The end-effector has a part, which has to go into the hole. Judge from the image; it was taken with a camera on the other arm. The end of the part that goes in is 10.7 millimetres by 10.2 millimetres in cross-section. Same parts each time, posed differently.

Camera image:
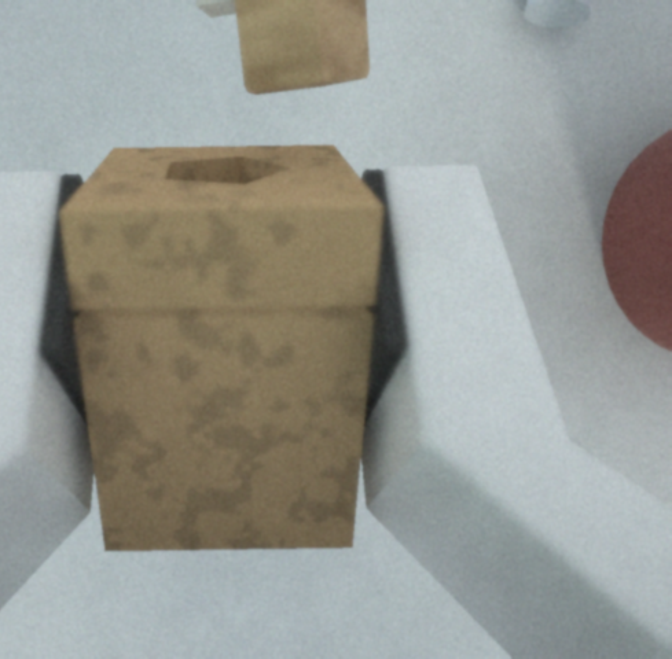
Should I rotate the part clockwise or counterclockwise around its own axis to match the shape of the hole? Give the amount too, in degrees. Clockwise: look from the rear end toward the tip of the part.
Counterclockwise, 8 degrees
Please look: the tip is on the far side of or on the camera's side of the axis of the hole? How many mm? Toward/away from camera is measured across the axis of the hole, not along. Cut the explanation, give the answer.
Far side, 3.3 mm
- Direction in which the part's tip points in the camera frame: [0.12, 0.95, 0.30]

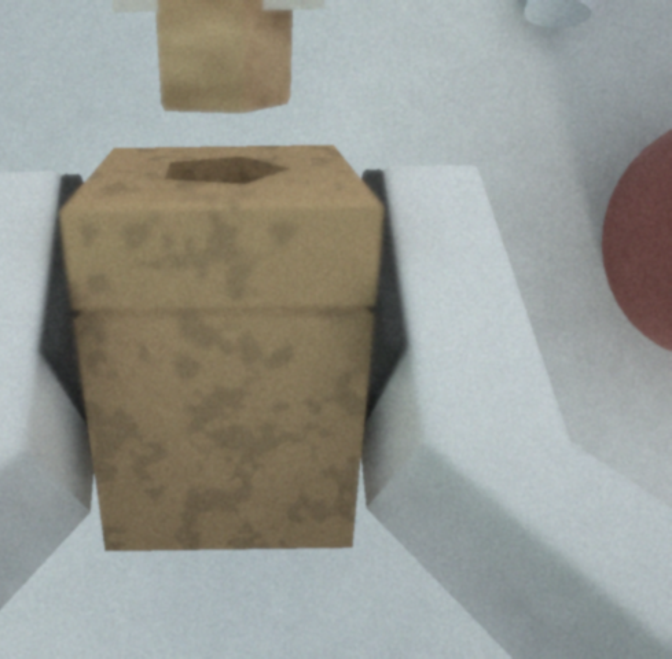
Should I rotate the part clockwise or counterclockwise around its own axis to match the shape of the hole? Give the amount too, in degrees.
0 degrees
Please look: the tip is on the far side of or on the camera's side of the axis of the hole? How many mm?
0.0 mm
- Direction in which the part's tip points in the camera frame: [0.01, 0.90, 0.44]

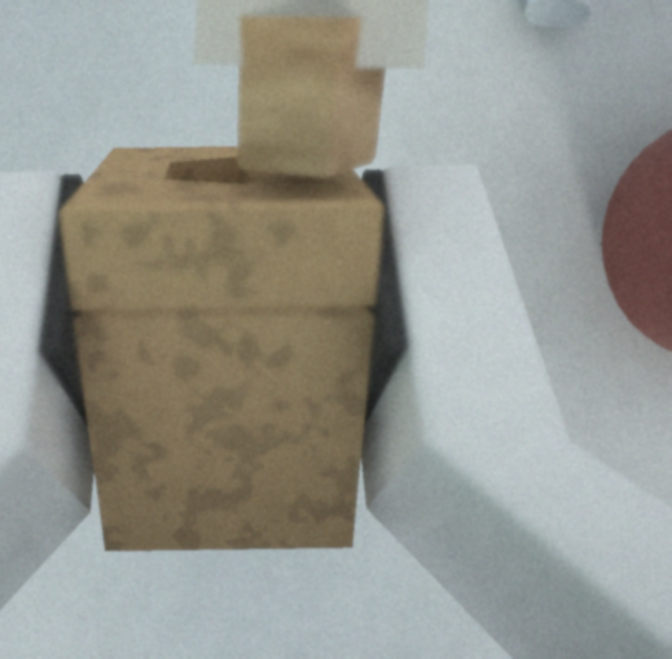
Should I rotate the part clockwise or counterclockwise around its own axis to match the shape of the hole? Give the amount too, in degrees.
Counterclockwise, 4 degrees
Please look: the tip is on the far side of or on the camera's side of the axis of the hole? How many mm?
Camera's side, 5.6 mm
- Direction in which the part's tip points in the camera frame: [-0.01, 0.90, 0.44]

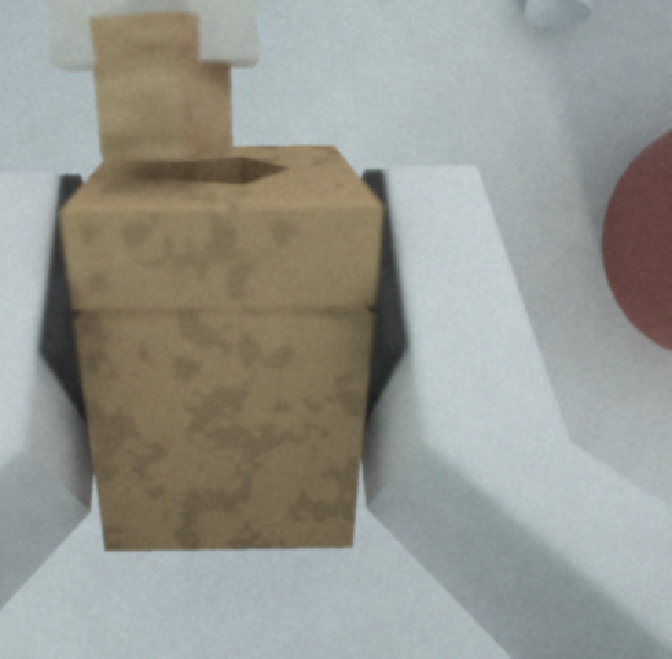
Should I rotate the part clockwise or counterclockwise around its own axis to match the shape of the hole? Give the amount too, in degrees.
Clockwise, 3 degrees
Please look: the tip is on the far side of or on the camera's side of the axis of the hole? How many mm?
Camera's side, 2.0 mm
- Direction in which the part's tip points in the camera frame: [0.03, 0.96, 0.29]

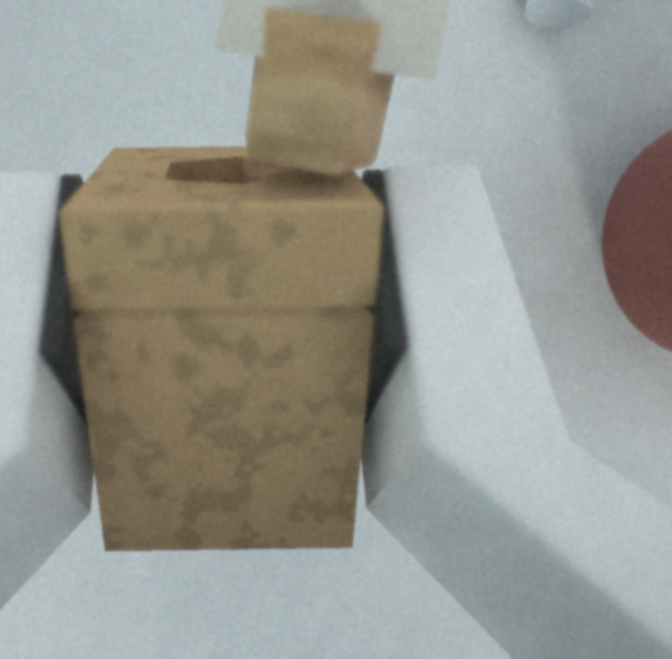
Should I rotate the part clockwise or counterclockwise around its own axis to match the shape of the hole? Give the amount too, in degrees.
0 degrees
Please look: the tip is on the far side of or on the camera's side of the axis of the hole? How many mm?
Camera's side, 4.3 mm
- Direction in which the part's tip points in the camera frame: [-0.12, 0.89, 0.44]

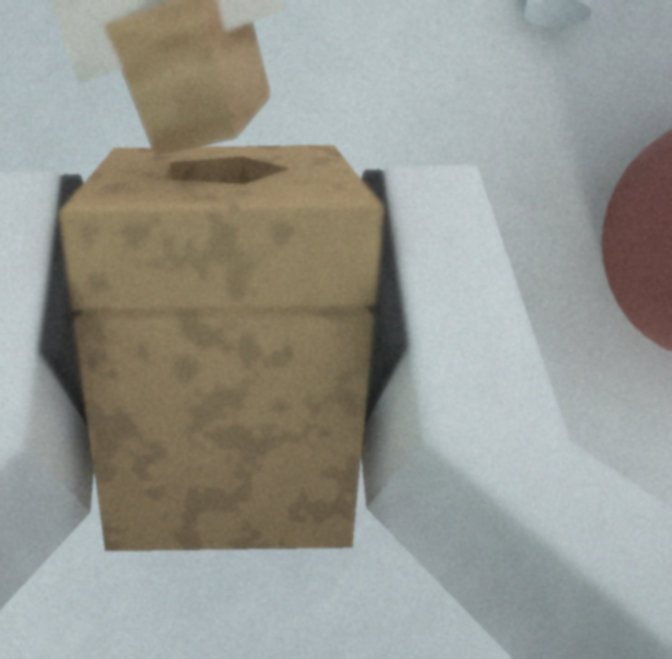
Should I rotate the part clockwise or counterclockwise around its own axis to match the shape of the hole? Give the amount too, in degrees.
Clockwise, 8 degrees
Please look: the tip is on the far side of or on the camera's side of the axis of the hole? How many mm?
Camera's side, 1.5 mm
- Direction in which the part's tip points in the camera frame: [0.28, 0.73, 0.62]

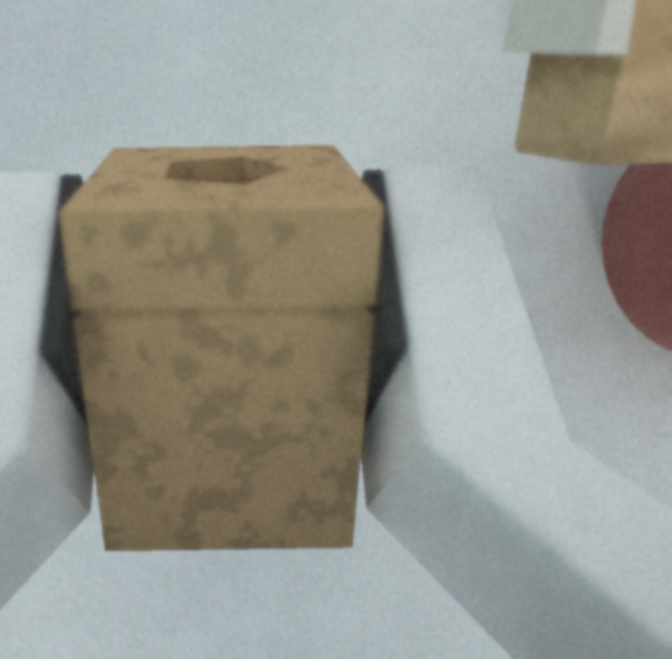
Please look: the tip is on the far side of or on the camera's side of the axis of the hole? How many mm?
0.0 mm
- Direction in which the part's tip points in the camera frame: [0.00, 0.91, 0.41]

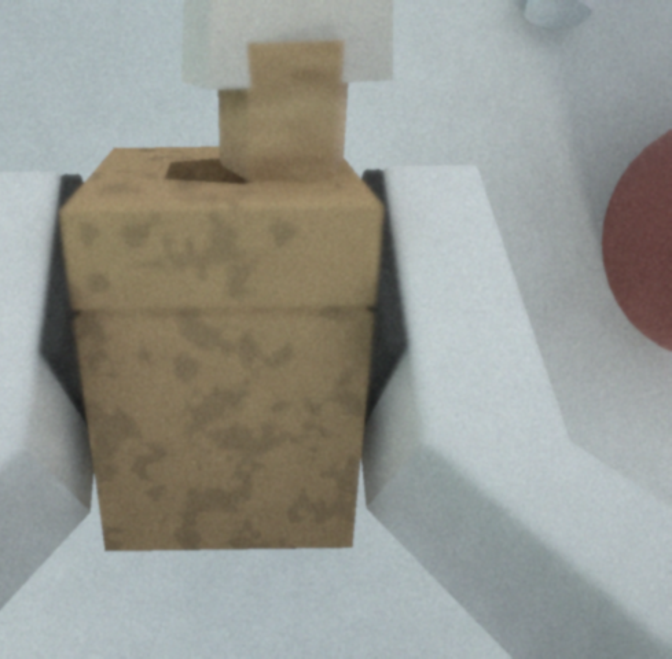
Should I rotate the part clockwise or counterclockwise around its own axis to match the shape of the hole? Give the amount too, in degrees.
Clockwise, 20 degrees
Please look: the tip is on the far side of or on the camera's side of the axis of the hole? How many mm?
Camera's side, 0.5 mm
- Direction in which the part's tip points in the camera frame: [0.01, 0.90, 0.44]
